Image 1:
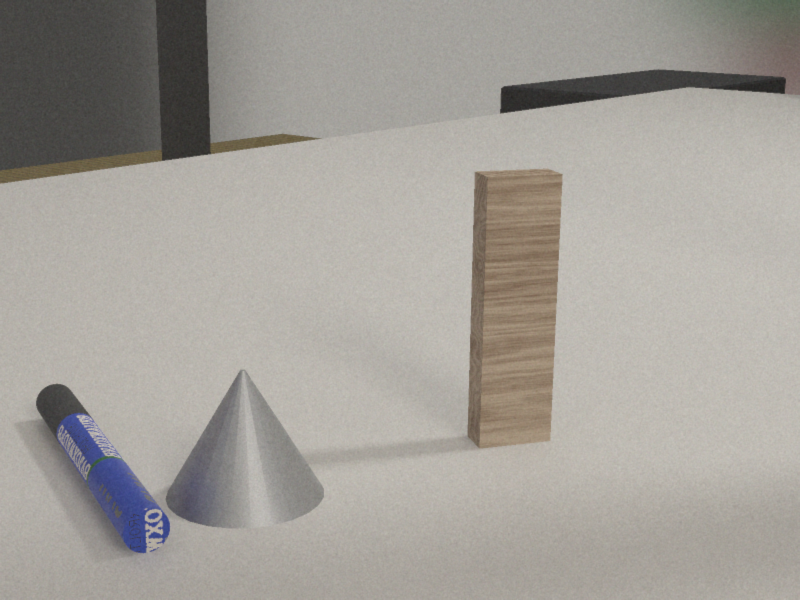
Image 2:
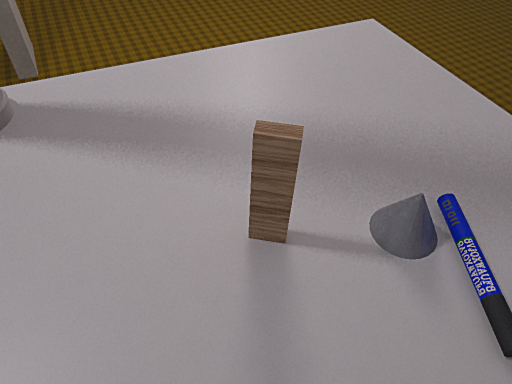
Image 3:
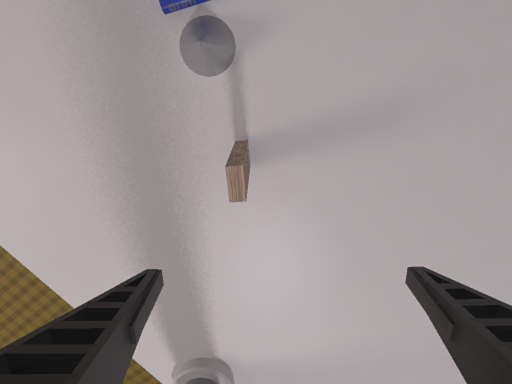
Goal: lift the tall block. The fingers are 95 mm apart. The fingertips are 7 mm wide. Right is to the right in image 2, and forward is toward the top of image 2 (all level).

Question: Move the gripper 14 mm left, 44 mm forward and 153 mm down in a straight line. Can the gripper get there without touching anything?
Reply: Yes.
